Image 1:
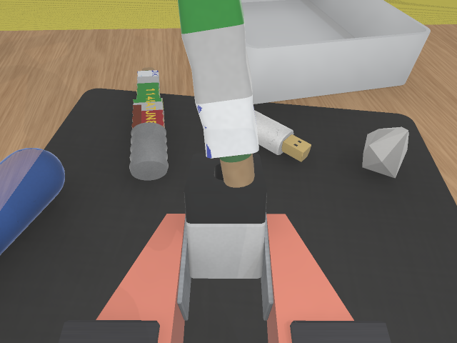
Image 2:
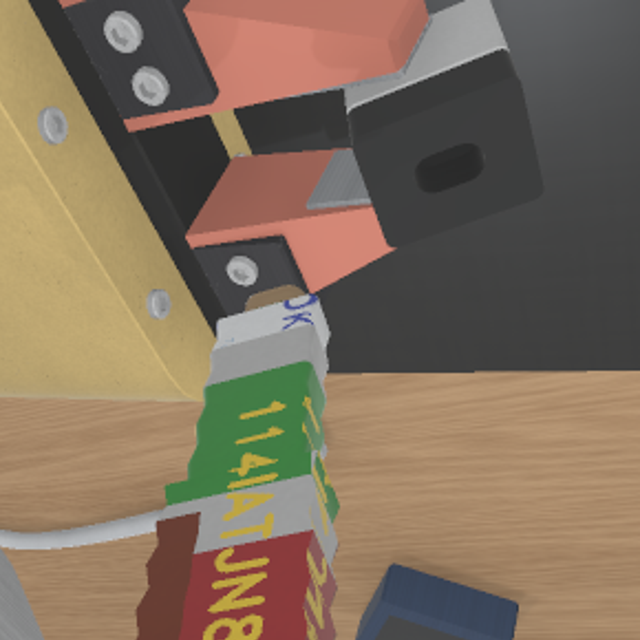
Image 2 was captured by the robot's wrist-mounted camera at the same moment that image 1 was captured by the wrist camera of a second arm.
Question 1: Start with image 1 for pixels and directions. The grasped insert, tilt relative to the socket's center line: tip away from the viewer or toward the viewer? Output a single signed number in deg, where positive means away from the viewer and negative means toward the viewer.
2
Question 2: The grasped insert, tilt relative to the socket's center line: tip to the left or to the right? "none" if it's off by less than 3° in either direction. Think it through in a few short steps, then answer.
Tip at (239, 173)
20 mm back along its center line: (217, 30)
If it were straight, that would be at (242, 27)
The difference has a component of 24.7 px to the left
At about 8.27 px/mm, that's 24.7 / 8.27 = 3.0 mm
Its back end leans asin(3.0 / 20) = 9° that way, so its tip points to the right
Answer: right
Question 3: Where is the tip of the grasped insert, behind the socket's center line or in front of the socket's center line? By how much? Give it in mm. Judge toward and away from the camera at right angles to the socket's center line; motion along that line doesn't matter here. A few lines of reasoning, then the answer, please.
Image 1: tip at (239, 173), socket at (225, 171)
Image 2: tip at (276, 303), socket at (449, 168)
Let g be the gap along the axis, d the offset away from image 1's camera, and s the offset to the right in image 1
s ≈ 2.5 mm
In image 1 it looks -0.4 mm out along the axis: 0.89 g + 0.45 d - 0.01 s = -0.4
In image 2 it looks -24.6 mm across the axis (right is positive): 1.0 d + 0.02 s = -24.6
Solving: g = 12.0 mm, d = -24.7 mm
Answer: in front, 24.7 mm
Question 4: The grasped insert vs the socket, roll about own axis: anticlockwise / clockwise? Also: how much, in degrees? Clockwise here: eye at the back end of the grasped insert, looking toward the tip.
clockwise, 2°
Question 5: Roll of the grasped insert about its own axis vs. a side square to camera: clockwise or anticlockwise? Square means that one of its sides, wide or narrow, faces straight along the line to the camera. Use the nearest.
clockwise
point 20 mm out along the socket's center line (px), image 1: (225, 84)
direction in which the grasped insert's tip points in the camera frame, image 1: [0.15, 0.87, 0.48]
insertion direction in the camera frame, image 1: [0.00, 0.89, 0.45]
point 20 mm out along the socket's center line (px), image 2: (473, 262)
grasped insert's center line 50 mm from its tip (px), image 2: (241, 581)
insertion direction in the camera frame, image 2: [0.01, -0.76, 0.65]
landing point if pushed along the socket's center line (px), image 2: (274, 248)
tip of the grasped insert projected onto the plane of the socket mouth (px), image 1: (238, 238)
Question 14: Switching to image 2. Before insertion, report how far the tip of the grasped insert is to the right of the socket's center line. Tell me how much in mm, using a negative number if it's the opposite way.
-23.8
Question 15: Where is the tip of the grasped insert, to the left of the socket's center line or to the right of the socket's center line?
left
